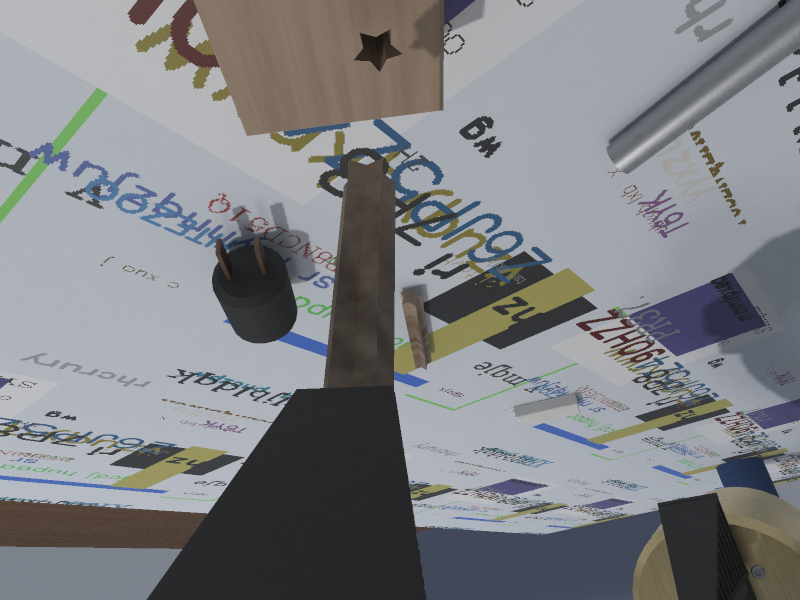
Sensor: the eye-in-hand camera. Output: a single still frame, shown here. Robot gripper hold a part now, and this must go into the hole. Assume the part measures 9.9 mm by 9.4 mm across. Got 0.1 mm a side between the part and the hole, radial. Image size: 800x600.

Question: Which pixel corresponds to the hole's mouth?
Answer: [377, 50]
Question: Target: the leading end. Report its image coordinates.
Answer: [368, 177]
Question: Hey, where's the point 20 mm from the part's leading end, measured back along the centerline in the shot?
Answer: [364, 253]
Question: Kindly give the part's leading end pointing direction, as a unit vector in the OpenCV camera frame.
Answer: [0.00, -0.76, 0.64]
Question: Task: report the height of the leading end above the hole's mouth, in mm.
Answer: 30.2
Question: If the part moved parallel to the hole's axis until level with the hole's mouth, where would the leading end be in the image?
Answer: [356, 72]
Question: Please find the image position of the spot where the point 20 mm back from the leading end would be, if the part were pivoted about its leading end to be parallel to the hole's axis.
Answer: [379, 265]
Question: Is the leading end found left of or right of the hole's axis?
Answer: left
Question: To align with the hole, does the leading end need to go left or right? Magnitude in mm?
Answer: 5.1 mm right
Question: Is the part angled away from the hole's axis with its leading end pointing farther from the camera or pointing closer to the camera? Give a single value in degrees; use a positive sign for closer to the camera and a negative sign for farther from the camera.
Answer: -10
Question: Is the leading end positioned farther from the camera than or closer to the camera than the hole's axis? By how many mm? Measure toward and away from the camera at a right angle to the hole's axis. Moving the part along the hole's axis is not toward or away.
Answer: 4.6 mm farther
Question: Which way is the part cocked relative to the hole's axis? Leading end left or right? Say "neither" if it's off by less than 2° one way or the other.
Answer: right
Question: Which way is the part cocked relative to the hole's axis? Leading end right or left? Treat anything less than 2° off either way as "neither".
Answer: right
